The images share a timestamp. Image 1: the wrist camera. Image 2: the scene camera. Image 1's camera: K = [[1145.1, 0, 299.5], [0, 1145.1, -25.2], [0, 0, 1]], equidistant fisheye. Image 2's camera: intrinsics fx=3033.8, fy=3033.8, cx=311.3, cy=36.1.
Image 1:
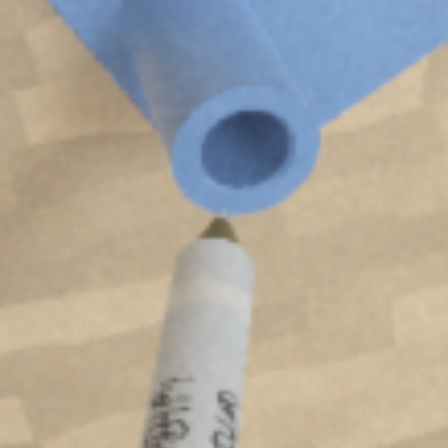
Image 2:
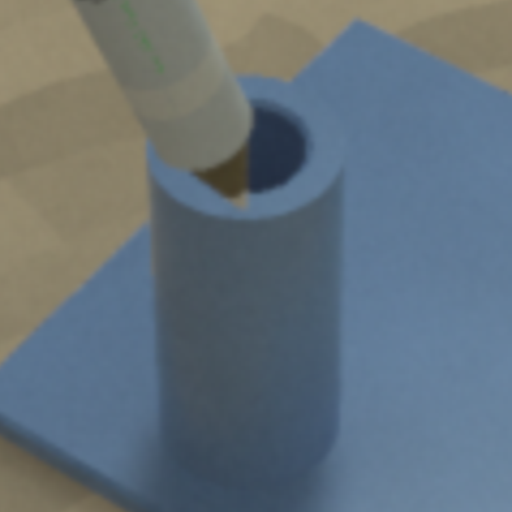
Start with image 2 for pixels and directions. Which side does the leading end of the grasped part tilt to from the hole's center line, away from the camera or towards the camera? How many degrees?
5 deg away
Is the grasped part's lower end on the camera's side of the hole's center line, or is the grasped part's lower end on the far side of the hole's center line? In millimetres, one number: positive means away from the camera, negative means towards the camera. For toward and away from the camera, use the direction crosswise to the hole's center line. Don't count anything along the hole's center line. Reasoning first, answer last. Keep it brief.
Image 2: leading end at (243, 205), hole at (245, 145)
Image 1: leading end at (222, 213), hole at (247, 152)
Let g be the gap along the axis, d the offset away from image 2's camera, and s the offset to the right in image 2
s ≈ -0.4 mm
In image 2 it looks -6.2 mm out along the axis: 0.7 g + 0.72 d = -6.2
In image 1 it looks 6.5 mm out along the axis: 0.59 g - 0.61 d + 0.53 s = 6.5
Solving: g = 1.2 mm, d = -9.8 mm
=> -9.8
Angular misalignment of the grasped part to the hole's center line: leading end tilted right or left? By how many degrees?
18 deg right
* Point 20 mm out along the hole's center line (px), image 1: (287, 238)
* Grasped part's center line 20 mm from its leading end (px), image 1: (209, 302)
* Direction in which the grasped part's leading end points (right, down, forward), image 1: [0.03, -0.38, 0.92]
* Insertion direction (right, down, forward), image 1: [-0.29, -0.41, 0.87]
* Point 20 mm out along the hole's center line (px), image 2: (244, 8)
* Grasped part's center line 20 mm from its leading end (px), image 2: (180, 86)
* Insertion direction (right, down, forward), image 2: [-0.01, 0.72, 0.69]
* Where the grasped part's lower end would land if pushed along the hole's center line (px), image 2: (243, 213)
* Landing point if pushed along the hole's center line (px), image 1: (220, 209)
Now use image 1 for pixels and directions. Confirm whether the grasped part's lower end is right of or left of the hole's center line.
Left
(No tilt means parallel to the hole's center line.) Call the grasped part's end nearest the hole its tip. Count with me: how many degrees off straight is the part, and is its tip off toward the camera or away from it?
8 degrees, away from the camera.
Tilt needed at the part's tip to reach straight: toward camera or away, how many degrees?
Toward, 8°
